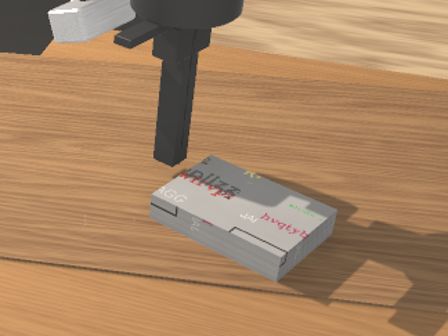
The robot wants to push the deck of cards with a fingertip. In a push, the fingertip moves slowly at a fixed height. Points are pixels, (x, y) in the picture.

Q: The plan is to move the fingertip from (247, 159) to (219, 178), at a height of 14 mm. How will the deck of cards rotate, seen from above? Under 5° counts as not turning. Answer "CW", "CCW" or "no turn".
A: CCW
